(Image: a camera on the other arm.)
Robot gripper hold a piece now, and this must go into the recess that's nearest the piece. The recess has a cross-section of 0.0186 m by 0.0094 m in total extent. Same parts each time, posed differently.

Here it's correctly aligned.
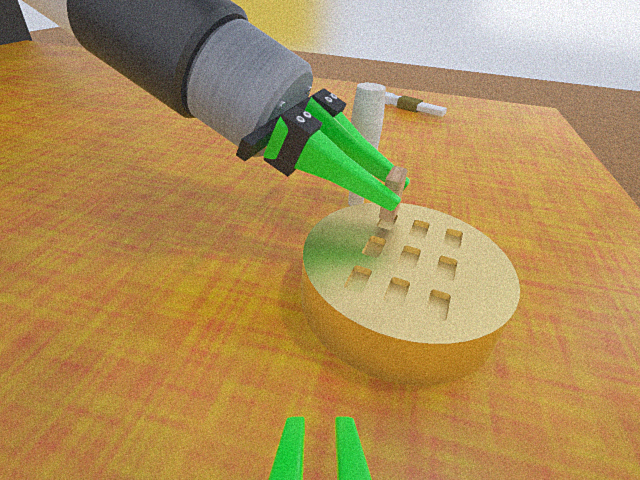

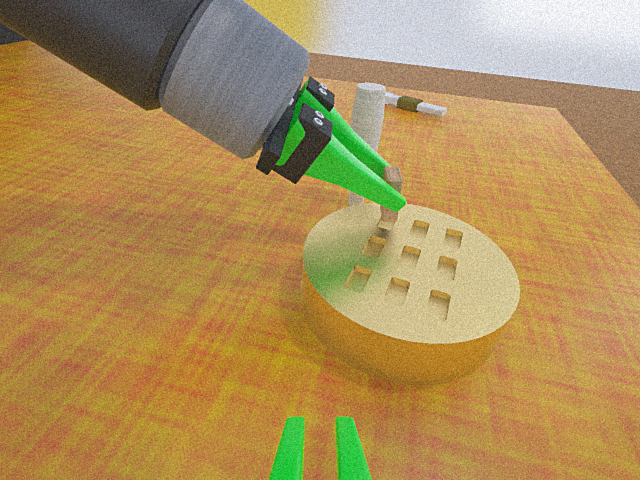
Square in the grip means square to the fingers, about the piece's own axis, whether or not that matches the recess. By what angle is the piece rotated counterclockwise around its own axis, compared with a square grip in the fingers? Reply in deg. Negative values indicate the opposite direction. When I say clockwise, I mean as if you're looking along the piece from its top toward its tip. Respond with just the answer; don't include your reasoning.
0

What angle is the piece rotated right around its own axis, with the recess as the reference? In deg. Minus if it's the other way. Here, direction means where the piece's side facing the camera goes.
+20

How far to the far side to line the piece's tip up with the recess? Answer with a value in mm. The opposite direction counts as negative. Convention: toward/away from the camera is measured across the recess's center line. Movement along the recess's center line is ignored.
+3

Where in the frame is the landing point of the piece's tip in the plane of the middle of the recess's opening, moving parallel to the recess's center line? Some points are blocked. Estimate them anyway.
(386, 222)

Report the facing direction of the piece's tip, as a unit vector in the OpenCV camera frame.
[0.00, 0.81, 0.58]

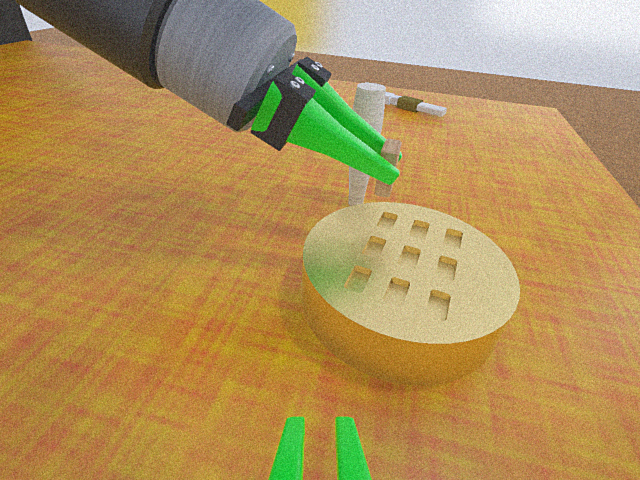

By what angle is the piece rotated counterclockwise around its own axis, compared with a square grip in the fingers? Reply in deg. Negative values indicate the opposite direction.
-4

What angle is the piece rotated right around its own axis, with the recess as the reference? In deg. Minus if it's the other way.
+6

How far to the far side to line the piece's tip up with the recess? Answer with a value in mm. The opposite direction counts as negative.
+1

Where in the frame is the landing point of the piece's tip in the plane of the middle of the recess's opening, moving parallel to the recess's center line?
(378, 220)

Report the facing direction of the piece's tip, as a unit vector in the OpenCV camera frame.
[-0.06, 0.80, 0.60]
